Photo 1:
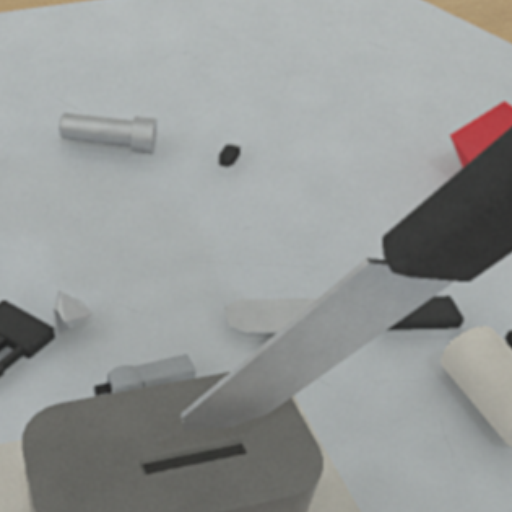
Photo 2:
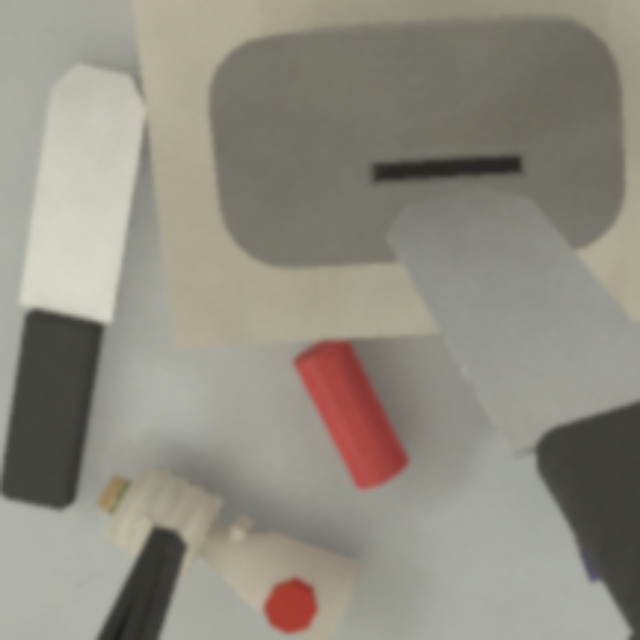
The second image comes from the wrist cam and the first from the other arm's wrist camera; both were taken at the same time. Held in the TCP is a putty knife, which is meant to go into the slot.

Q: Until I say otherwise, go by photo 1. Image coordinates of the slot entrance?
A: (195, 456)
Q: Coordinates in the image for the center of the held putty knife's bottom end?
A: (208, 427)
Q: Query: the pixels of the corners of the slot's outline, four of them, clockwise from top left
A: (142, 462), (242, 441), (247, 451), (145, 472)
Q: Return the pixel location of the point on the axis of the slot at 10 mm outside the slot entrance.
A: (199, 431)
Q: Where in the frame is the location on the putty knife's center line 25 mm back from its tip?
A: (270, 379)
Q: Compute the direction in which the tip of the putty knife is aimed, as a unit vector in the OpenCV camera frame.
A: [-0.45, 0.48, 0.75]
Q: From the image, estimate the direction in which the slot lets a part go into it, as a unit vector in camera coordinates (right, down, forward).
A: [-0.04, 0.71, 0.70]
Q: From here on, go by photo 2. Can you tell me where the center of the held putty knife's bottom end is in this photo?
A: (445, 197)
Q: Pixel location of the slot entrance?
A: (447, 169)
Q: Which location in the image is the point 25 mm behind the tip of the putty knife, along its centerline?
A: (494, 267)
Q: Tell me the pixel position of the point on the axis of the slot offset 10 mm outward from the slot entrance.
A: (442, 177)
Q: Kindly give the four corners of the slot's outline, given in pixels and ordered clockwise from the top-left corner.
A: (371, 164), (521, 155), (522, 173), (373, 182)
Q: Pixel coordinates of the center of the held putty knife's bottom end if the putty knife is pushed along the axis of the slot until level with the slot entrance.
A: (452, 183)
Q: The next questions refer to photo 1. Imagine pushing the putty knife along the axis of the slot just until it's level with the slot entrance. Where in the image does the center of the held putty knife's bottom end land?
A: (201, 464)
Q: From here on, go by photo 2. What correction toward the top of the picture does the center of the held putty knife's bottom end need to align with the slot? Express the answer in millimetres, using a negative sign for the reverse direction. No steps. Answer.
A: +3
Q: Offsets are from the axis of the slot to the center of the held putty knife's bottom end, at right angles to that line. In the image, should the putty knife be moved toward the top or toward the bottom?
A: Top
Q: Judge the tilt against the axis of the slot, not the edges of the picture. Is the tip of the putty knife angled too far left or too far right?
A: Too far left
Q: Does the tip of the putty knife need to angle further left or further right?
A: Further right
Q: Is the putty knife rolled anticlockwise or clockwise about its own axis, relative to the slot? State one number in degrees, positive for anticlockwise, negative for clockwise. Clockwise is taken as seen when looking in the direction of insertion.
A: +4
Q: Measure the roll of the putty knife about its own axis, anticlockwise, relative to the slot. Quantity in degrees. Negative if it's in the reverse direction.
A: +4
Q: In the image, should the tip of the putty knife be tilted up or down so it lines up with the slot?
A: down
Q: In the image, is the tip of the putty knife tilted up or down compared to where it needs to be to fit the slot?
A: up
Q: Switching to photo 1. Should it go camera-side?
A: No.
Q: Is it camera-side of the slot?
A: Yes.
